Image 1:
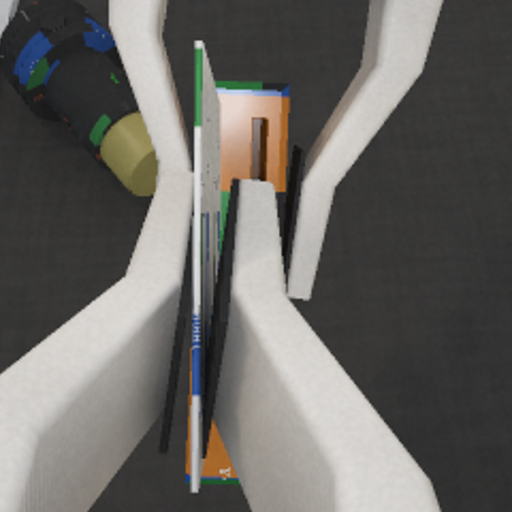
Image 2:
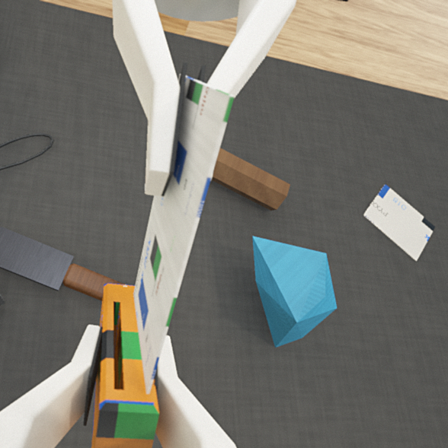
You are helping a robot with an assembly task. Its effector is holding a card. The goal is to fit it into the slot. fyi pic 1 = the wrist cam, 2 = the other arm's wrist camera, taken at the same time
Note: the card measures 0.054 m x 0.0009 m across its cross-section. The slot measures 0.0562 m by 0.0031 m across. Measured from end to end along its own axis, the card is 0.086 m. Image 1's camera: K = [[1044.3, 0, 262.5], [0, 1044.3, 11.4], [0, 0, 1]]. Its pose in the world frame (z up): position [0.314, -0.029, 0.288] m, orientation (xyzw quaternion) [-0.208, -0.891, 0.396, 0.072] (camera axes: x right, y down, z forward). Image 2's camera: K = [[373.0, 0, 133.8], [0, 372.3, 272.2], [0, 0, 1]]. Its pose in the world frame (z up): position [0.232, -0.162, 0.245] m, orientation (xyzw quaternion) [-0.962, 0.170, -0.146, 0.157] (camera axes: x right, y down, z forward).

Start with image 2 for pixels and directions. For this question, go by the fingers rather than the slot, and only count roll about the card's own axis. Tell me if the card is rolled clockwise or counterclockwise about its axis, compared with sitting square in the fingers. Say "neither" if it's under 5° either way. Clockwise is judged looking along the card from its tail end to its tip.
counterclockwise
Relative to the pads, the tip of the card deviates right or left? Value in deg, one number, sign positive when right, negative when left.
-3
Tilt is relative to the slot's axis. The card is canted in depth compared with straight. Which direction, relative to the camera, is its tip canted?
Away from the camera
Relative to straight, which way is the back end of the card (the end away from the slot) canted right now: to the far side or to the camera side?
Camera side
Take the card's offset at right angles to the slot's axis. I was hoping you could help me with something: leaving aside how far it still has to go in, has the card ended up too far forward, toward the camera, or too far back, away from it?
forward
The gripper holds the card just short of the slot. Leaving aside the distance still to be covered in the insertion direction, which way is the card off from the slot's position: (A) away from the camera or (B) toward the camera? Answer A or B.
B
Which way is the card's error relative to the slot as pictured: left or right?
Right
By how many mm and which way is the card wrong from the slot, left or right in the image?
8 mm right
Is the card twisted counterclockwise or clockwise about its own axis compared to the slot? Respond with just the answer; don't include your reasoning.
counterclockwise
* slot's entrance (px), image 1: (254, 254)
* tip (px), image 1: (218, 238)
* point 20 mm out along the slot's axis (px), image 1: (258, 271)
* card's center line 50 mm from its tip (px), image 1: (208, 247)
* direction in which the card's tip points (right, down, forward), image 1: [-0.01, 0.19, 0.98]
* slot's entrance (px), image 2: (117, 337)
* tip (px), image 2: (140, 336)
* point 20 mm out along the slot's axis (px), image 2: (124, 291)
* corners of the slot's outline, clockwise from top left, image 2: (113, 300), (120, 301), (124, 389), (114, 389)
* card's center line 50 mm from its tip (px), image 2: (169, 212)
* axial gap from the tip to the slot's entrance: 4 mm
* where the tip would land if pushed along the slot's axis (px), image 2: (138, 344)
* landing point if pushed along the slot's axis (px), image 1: (218, 235)
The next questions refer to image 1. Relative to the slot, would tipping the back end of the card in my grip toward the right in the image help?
Yes
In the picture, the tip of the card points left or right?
right
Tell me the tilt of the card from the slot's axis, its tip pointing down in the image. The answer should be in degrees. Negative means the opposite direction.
6
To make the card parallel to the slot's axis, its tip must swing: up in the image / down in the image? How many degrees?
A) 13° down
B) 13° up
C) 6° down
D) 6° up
D
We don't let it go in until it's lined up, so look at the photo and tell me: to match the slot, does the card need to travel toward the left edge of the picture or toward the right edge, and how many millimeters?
Toward the right edge, 8 mm
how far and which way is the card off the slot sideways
8 mm left
